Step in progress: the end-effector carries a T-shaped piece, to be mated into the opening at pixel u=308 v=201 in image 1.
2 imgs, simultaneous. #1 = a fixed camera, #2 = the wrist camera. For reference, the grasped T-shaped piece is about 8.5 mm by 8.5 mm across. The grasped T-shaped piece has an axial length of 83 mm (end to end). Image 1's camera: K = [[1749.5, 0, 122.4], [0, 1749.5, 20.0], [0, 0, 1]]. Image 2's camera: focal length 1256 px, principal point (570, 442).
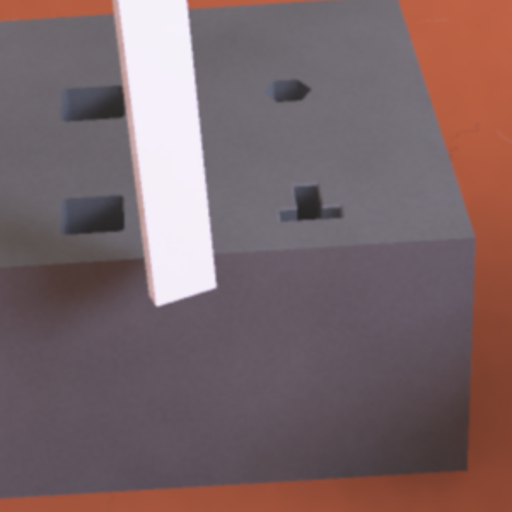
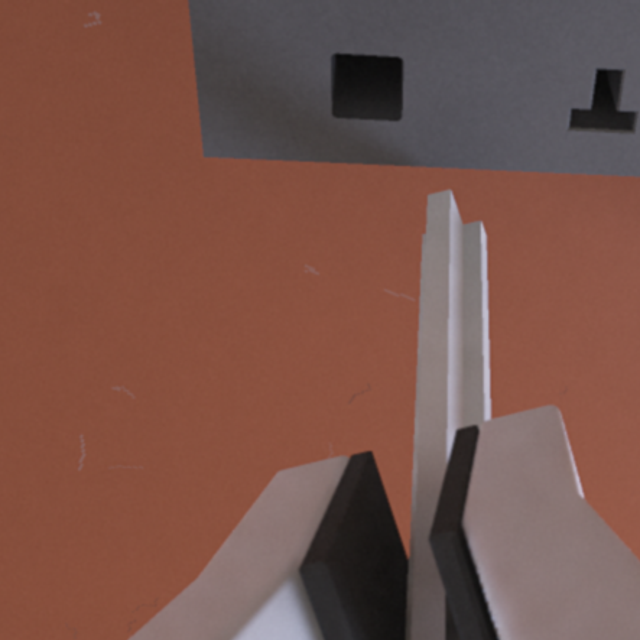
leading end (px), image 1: (174, 279)
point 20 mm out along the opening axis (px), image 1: (305, 80)
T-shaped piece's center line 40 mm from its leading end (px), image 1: (143, 15)
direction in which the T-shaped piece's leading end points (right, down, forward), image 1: [0.11, 0.88, 0.46]
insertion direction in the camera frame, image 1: [0.07, 0.88, 0.48]
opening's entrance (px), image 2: (605, 100)
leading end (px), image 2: (448, 217)
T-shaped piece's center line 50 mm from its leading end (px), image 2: (444, 469)
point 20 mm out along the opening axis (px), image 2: (625, 184)
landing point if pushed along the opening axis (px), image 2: (447, 212)
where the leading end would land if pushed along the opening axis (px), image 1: (175, 287)

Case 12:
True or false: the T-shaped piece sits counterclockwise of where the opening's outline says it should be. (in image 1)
True.

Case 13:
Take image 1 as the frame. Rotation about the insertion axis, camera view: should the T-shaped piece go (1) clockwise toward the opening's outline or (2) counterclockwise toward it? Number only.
1

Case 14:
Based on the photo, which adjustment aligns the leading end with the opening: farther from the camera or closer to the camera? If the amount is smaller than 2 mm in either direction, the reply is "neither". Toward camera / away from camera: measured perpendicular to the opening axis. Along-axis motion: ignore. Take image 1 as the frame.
farther

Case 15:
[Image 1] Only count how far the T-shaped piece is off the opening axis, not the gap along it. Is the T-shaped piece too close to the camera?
Yes.

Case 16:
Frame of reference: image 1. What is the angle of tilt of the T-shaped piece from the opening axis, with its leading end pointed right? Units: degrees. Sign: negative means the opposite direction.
2.4

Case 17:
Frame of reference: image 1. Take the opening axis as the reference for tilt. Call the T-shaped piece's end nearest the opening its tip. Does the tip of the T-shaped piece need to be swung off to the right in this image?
No.

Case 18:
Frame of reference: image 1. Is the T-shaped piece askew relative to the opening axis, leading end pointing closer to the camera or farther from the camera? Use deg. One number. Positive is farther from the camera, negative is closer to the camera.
-0.8

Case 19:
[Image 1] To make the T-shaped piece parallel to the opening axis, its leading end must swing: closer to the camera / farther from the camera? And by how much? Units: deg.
farther, 0.8 degrees
